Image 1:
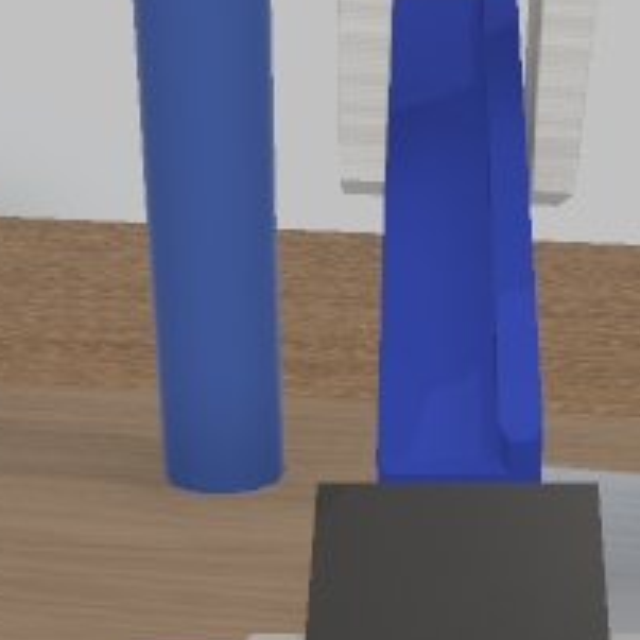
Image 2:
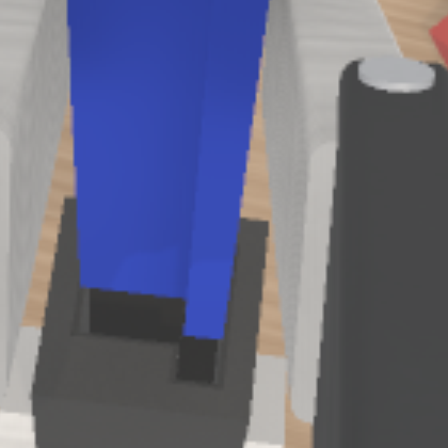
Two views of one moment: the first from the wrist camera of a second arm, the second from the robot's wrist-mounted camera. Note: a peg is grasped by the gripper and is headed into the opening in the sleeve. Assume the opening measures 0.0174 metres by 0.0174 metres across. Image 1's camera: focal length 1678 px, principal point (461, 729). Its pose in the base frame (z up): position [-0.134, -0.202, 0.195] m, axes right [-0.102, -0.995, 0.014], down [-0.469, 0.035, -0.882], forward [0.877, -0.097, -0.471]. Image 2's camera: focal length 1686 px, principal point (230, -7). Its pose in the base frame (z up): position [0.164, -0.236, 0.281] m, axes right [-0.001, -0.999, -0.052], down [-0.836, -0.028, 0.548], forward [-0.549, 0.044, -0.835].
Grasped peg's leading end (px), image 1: (459, 495)
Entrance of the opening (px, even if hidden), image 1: (458, 579)
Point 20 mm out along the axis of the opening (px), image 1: (458, 441)
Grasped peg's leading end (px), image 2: (157, 266)
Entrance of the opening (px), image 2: (154, 305)
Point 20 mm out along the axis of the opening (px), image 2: (158, 237)
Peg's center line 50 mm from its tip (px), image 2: (167, 47)
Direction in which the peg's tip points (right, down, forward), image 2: [-0.05, 0.54, 0.84]
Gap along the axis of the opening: 11.9 mm
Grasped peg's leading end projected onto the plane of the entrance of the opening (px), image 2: (154, 305)
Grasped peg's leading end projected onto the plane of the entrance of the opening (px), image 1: (459, 579)
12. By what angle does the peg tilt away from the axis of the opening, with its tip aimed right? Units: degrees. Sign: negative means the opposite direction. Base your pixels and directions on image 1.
1
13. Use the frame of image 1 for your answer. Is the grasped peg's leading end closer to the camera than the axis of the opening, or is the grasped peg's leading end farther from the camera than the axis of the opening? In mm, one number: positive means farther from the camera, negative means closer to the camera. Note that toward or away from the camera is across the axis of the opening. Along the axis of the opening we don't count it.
0.0
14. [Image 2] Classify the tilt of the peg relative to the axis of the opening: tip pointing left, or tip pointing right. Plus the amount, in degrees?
Right, 1°
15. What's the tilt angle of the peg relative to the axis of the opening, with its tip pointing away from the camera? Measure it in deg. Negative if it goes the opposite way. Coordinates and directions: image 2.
0
